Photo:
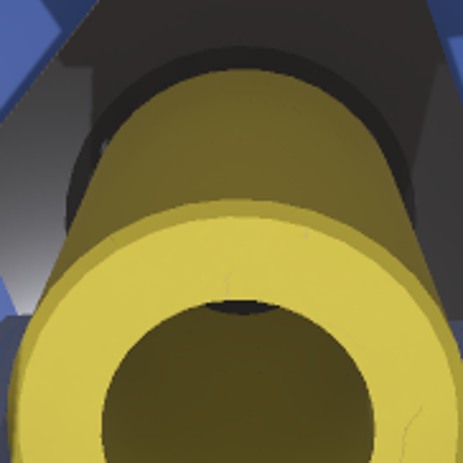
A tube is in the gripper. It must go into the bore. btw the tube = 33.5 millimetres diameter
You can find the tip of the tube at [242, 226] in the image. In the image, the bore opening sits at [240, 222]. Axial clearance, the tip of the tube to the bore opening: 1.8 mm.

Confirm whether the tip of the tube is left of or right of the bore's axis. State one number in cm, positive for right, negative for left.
0.01
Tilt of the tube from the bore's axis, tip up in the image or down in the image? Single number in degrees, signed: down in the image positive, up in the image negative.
0
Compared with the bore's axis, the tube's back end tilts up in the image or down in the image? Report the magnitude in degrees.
0°
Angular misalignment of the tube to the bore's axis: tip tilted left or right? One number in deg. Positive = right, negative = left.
2
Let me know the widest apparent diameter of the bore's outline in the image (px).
313
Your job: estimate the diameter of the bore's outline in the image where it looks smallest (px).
304
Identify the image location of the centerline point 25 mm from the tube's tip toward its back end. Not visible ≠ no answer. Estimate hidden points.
[241, 287]
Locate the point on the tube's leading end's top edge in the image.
[243, 69]
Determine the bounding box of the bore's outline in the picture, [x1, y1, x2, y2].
[84, 65, 396, 372]
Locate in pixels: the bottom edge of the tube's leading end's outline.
[241, 375]
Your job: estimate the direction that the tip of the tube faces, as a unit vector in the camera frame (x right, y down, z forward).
[0.02, -0.30, 0.95]
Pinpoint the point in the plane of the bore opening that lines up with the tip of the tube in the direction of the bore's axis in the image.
[242, 223]
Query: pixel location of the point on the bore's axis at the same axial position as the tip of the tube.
[241, 226]
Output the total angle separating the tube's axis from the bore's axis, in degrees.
2
